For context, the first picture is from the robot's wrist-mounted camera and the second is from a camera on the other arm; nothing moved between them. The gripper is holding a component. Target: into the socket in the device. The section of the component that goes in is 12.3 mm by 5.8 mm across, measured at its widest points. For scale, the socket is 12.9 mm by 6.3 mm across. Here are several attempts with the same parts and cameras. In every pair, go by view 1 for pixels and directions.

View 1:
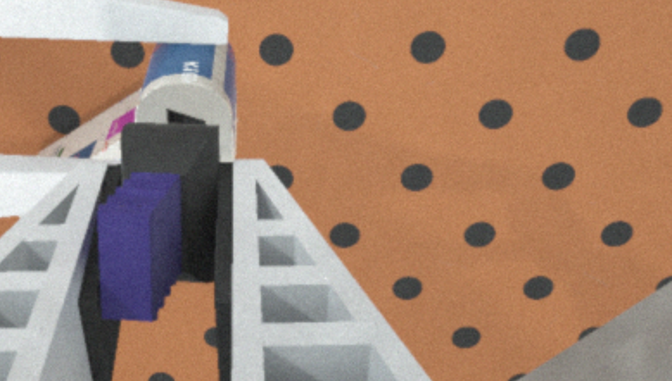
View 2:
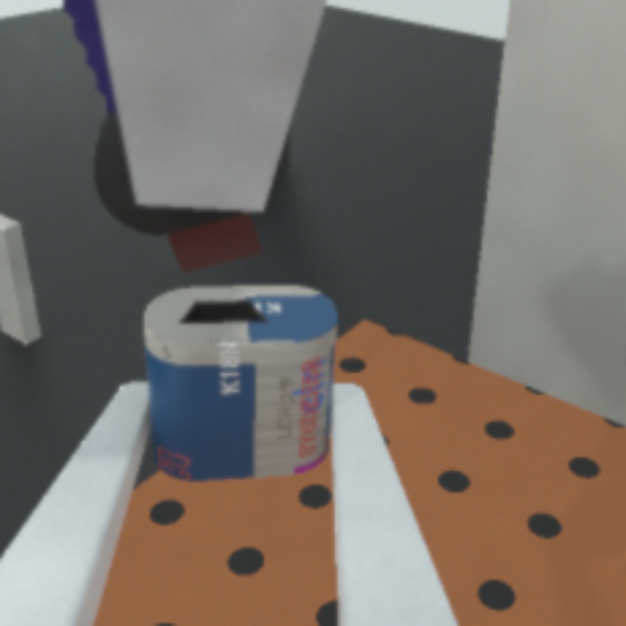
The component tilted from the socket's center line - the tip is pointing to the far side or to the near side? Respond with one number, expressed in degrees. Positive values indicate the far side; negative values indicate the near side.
+15
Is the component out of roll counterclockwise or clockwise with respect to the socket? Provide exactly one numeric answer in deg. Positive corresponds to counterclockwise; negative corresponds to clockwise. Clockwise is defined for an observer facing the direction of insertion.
0
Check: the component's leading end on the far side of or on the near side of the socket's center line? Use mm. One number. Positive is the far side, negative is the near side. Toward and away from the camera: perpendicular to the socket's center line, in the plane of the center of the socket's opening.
-0.4
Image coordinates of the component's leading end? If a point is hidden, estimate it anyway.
(196,168)
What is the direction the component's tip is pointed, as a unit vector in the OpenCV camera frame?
[0.15, -0.24, 0.96]
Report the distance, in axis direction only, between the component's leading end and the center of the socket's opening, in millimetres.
9.1

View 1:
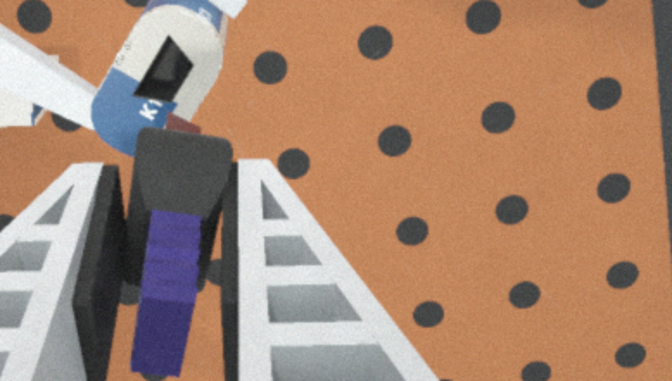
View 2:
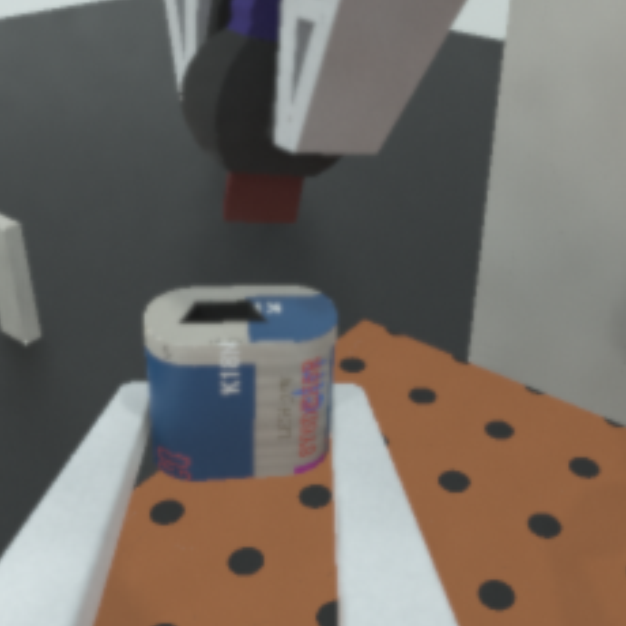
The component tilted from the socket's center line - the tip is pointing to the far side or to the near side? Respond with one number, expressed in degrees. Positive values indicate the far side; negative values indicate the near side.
-11
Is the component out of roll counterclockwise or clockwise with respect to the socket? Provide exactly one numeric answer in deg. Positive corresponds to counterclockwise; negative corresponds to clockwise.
+21
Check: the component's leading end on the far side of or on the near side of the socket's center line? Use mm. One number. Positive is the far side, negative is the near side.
+6.4
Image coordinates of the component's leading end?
(180,143)
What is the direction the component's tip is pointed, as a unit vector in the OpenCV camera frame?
[0.00, -0.56, 0.83]
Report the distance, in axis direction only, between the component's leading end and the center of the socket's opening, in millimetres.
12.8

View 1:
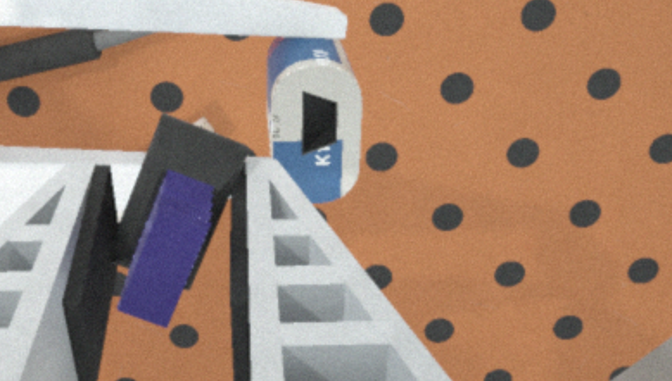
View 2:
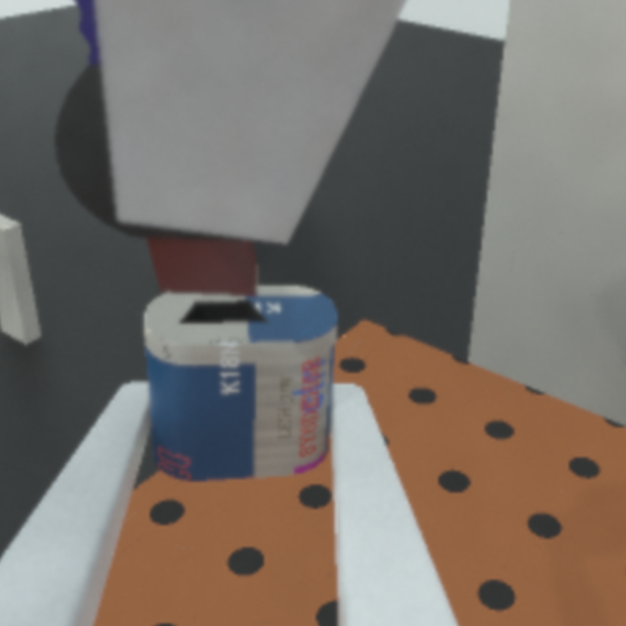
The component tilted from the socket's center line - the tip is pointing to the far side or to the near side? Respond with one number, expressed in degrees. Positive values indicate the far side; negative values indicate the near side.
+10
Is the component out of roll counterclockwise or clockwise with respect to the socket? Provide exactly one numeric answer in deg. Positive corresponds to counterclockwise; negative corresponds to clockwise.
-23
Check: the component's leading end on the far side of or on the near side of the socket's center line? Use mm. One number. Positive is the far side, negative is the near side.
-1.7
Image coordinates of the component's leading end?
(184,167)
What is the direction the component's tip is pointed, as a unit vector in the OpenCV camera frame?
[0.00, -0.25, 0.97]
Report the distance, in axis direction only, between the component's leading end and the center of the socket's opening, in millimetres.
19.1
